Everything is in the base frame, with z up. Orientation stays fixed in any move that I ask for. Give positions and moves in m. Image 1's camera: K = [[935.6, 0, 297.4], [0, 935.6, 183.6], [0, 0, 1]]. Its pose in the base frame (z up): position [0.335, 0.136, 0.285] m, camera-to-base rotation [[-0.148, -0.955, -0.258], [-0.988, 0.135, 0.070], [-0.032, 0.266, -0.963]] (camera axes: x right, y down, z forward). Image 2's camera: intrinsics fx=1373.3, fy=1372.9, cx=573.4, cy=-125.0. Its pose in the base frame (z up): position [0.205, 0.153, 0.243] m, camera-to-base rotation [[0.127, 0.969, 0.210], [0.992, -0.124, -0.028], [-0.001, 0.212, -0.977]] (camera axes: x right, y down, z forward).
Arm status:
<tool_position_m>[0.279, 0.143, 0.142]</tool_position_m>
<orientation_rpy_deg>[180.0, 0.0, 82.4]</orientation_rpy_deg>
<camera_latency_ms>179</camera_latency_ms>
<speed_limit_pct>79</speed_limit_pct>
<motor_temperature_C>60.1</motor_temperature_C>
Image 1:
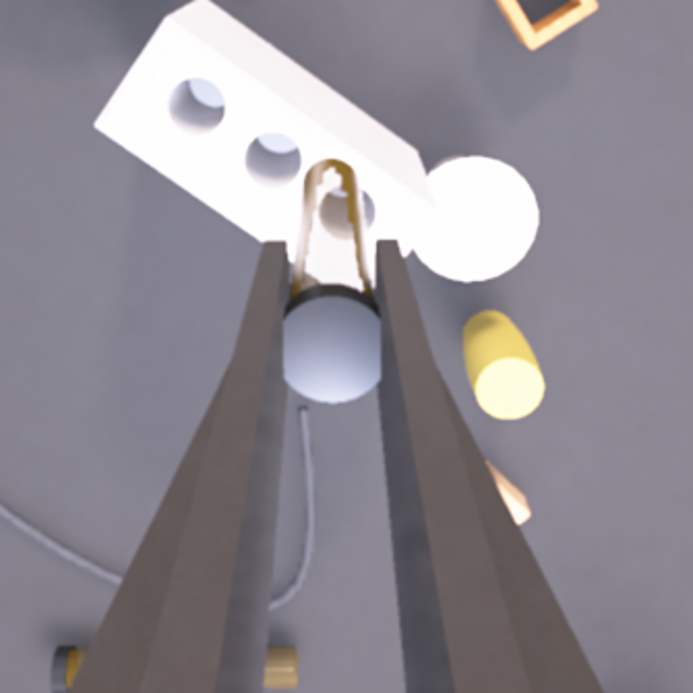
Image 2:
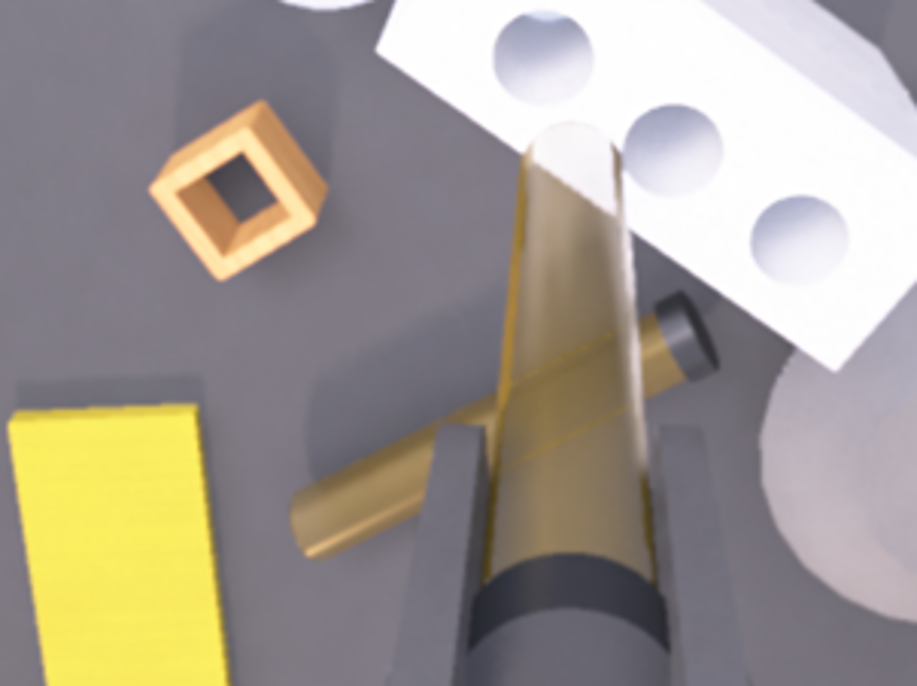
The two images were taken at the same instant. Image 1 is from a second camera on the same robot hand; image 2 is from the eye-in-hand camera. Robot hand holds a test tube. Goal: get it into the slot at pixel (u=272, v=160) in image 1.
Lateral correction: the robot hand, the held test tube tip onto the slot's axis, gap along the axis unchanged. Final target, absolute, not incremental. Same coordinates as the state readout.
[0.284, 0.156, 0.142]

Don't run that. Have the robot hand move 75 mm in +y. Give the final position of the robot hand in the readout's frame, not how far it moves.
[0.279, 0.218, 0.142]
